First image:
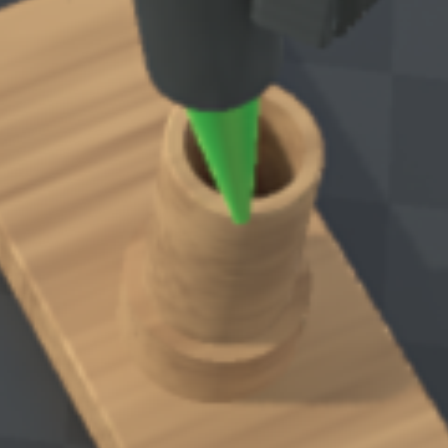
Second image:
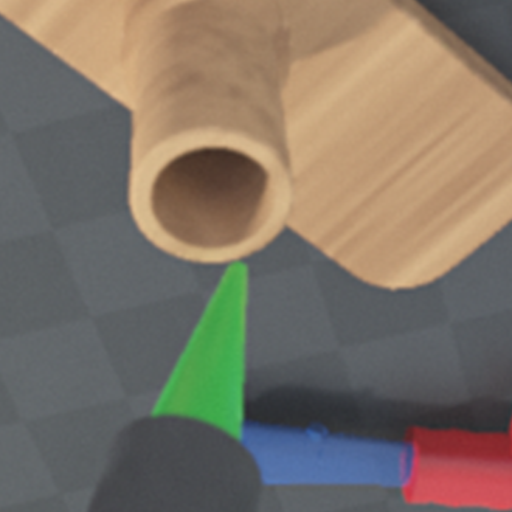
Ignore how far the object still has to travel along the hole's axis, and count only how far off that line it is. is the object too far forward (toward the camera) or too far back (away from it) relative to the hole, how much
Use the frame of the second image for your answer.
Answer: too far back, 8.7 mm

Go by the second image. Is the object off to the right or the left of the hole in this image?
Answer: The right

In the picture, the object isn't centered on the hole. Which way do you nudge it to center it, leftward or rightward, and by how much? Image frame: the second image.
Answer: Leftward, 2.1 mm

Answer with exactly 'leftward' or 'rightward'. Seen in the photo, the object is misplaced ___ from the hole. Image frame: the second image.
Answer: rightward

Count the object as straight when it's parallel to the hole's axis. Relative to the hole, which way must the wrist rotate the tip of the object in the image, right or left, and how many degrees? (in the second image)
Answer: Left, 12 degrees

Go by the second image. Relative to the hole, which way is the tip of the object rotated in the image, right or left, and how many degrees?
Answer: Right, 12 degrees

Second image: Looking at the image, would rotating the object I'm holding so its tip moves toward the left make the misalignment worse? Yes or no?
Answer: No
